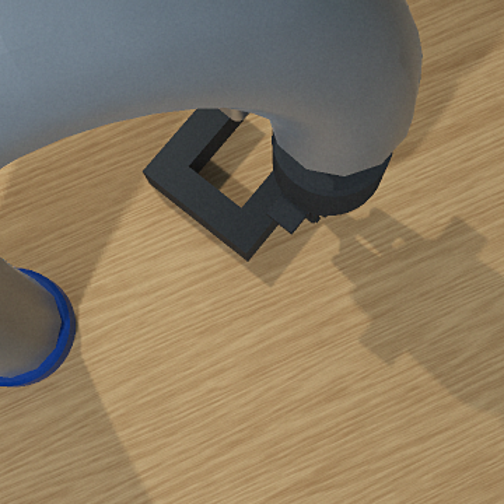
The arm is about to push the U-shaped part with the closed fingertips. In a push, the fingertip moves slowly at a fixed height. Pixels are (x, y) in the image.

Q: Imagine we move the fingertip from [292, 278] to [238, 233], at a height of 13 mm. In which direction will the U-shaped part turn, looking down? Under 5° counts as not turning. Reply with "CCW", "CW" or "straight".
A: CW
